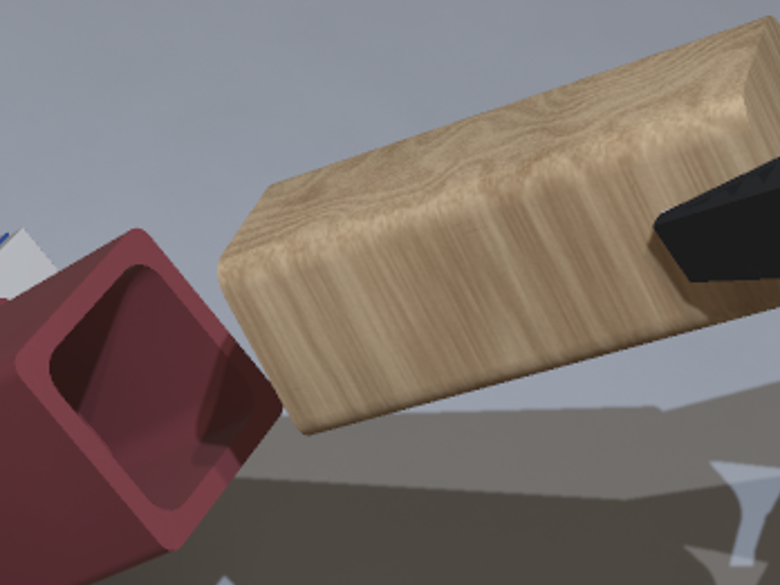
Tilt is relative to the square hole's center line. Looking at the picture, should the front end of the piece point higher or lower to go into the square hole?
lower
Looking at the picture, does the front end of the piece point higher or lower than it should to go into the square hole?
higher
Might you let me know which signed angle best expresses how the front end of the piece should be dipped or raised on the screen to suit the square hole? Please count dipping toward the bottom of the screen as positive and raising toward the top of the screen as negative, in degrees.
+8.4°
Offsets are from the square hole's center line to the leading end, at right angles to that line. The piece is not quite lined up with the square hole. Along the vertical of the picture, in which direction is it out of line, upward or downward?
Upward
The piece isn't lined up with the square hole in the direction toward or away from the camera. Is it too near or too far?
Too far
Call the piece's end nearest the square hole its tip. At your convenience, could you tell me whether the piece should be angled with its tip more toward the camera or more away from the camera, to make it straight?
Away
